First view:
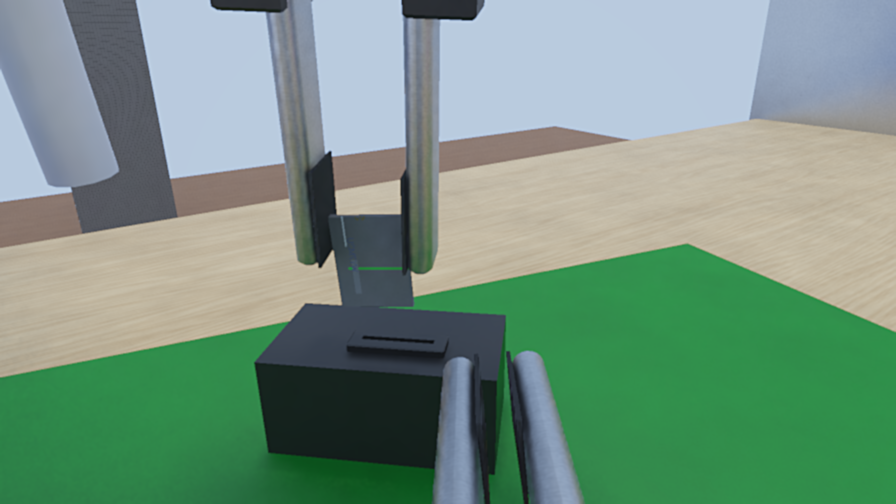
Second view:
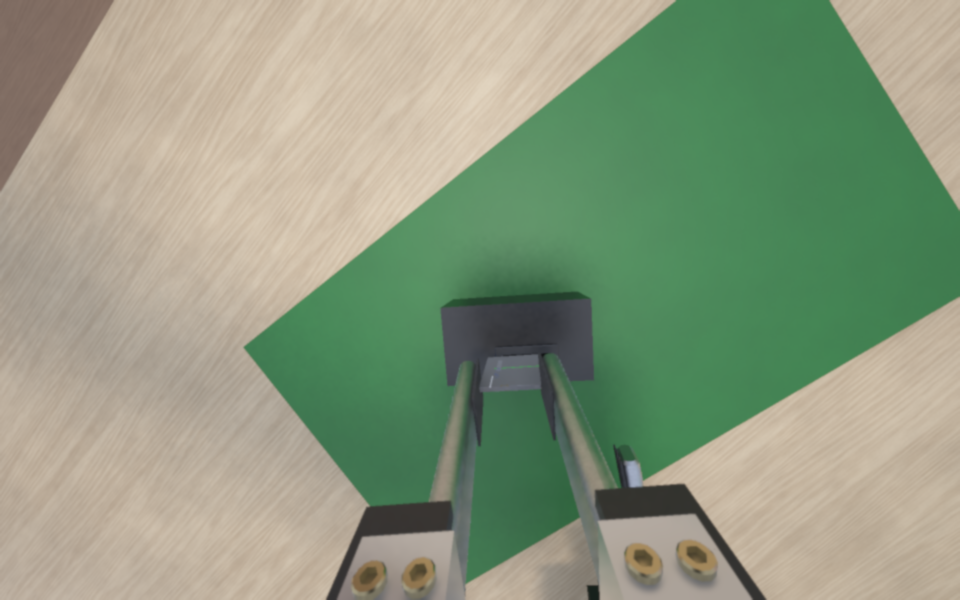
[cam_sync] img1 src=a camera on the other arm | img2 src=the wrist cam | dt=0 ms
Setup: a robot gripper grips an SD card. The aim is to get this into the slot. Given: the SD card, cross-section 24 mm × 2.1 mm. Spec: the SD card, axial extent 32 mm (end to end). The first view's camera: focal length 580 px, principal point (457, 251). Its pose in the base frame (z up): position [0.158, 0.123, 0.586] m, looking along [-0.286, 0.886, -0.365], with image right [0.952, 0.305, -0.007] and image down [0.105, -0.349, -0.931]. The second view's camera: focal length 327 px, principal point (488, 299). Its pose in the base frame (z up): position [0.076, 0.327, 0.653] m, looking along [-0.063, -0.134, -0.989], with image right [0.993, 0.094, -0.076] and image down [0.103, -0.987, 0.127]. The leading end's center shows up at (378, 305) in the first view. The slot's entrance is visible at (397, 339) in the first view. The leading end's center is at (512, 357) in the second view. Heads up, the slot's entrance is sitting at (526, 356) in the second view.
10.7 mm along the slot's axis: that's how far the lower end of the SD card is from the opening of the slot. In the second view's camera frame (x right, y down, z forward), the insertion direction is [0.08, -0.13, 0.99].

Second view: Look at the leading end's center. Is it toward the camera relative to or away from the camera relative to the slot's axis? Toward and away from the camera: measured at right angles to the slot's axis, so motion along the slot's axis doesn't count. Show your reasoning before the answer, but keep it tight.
The second view: leading end at (512, 357), slot at (526, 356)
The first view: leading end at (378, 305), slot at (397, 339)
Let g be the gap along the axis, d the offset away from the second view's camera, and s the offset to the right in the second view
s ≈ -6.9 mm
In the second view it looks 0.0 mm out along the axis: 0.3 g + 0.95 d + 0.06 s = 0.0
In the first view it looks 11.5 mm out along the axis: 0.87 g - 0.48 d - 0.13 s = 11.5
Solving: g = 10.6 mm, d = -2.9 mm
Answer: Toward
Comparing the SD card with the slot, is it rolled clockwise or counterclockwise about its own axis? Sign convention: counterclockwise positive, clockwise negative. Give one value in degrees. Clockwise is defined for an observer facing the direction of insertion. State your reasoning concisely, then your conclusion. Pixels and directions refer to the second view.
Across its leading end, its midline runs from (488, 359) to (537, 356)
Matched to the slot, that would run from (488, 358) to (538, 357)
So it's rolled about 2° counterclockwise
Answer: 2
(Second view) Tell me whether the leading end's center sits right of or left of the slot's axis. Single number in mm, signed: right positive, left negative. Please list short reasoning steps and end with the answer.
Leading end at (512, 357), slot at (526, 356)
Gap along the axis ≈ 10.7 mm
Pushed straight in, it lands at (512, 351)
Its miss has a component of 13.5 px left
Scale that way ≈ 1.95 px/mm
Offset = 13.5 / 1.95 = 6.9 mm
Answer: -6.9
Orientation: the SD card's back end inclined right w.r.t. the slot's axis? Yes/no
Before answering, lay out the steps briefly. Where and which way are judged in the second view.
Leading end at (512, 357)
30 mm back along its center line: (510, 386)
If it were straight, that would be at (512, 381)
The difference has a component of 2.9 px left
At about 2.56 px/mm, that's 2.9 / 2.56 = 1.1 mm
Its back end leans asin(1.1 / 30) = 2° that way, so its leading end points right
Answer: No
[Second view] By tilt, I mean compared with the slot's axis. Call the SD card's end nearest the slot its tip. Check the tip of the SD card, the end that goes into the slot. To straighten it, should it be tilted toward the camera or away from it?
Away from it
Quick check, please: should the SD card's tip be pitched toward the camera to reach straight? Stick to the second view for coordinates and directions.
No
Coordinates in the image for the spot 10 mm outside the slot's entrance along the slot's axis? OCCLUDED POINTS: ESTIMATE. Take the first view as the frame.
(396, 312)
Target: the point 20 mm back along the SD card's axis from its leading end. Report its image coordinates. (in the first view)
(371, 250)
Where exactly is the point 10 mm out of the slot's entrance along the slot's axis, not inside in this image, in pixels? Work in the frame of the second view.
(527, 362)
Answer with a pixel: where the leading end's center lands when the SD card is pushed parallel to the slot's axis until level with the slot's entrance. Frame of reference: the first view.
(379, 334)
